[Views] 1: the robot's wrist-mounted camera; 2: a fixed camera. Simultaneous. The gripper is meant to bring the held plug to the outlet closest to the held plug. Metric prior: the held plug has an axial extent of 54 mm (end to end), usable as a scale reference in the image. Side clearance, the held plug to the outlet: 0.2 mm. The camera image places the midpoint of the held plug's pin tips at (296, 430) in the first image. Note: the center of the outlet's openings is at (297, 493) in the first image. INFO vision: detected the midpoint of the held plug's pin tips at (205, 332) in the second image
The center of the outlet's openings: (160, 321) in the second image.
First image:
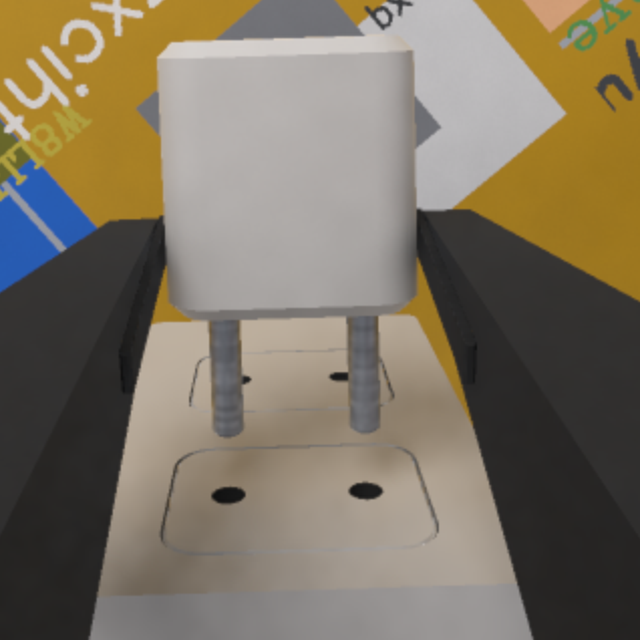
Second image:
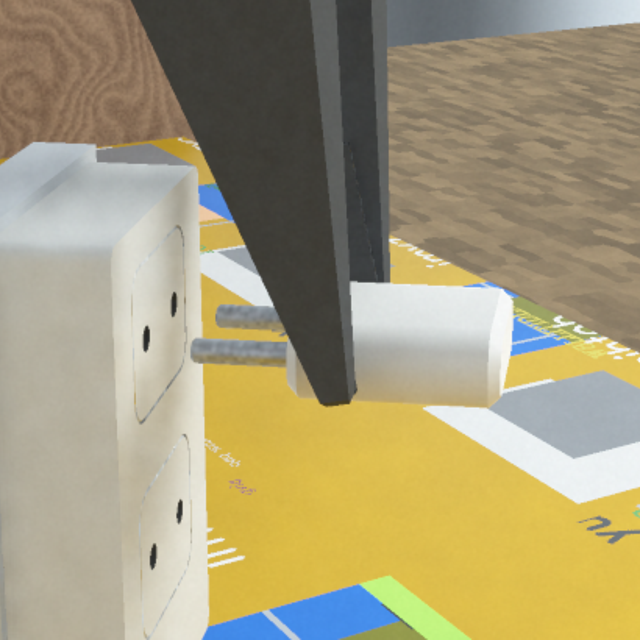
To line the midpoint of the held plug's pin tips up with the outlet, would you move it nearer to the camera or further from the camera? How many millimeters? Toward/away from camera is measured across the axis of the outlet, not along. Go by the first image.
2 mm nearer

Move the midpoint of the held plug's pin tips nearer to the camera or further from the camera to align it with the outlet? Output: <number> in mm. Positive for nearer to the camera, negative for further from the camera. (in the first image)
2
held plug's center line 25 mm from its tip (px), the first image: (291, 254)
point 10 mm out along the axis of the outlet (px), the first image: (295, 423)
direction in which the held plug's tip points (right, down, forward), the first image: [0.03, 0.99, 0.10]
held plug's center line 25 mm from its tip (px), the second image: (343, 339)
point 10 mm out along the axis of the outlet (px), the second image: (215, 323)
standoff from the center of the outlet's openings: 8 mm
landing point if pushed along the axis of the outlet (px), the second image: (160, 330)
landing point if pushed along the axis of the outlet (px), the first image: (298, 486)

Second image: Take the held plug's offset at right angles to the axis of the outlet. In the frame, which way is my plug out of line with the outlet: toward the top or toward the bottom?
bottom

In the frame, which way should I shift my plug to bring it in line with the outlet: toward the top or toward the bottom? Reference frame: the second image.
top
